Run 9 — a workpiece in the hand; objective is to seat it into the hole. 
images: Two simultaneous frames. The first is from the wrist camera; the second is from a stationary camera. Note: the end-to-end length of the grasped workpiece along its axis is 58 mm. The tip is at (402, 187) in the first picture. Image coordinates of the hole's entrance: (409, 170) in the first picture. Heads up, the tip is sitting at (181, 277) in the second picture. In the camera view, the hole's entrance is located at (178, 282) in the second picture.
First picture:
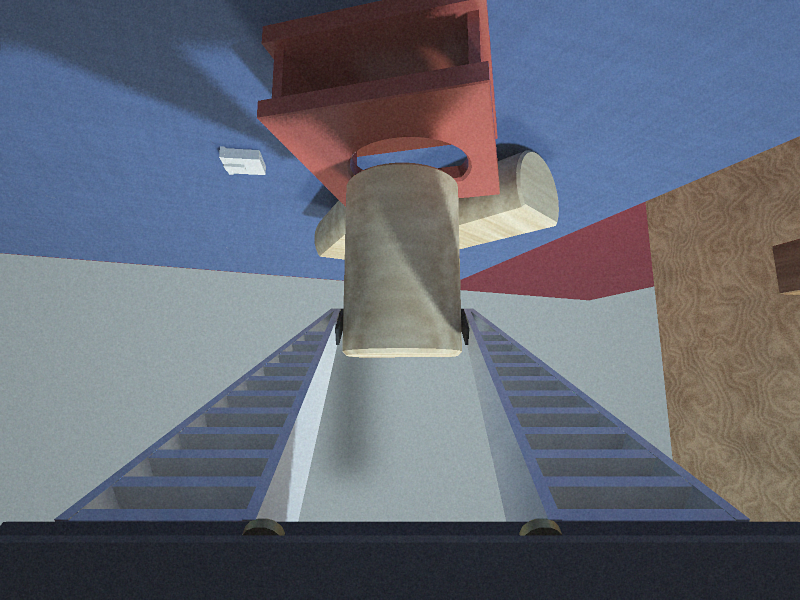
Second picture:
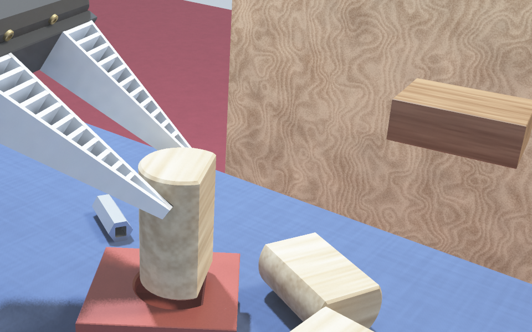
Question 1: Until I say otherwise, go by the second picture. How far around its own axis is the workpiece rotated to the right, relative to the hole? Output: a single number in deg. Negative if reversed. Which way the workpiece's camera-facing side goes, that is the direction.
-9
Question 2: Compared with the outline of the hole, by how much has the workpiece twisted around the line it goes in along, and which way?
Clockwise, 9°.
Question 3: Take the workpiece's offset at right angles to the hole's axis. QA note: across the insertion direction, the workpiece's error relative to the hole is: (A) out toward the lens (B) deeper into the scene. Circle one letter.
A
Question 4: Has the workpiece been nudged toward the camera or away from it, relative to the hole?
Toward it
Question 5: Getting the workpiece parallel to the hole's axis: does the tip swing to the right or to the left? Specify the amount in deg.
0°
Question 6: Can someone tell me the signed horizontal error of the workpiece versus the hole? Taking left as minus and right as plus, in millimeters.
+1.7 mm
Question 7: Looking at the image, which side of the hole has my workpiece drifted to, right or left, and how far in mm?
Right, 1.7 mm
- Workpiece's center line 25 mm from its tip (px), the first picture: (402, 257)
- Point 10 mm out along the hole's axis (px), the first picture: (409, 197)
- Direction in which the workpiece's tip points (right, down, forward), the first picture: [0.00, -0.98, 0.18]
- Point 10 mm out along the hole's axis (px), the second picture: (178, 264)
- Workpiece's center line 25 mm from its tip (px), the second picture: (182, 230)
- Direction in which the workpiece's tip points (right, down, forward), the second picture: [-0.06, 0.91, 0.41]
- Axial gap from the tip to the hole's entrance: 5.0 mm
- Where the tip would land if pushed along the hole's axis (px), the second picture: (181, 286)
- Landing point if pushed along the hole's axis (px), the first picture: (402, 173)
